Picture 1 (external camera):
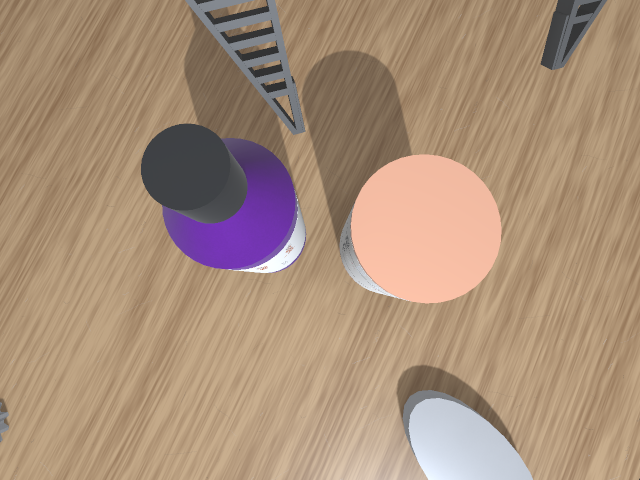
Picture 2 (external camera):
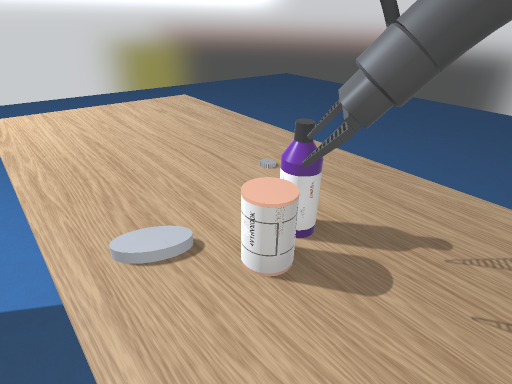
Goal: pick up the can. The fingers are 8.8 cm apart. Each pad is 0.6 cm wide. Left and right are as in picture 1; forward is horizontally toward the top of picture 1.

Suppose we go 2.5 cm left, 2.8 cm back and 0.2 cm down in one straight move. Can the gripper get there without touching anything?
No
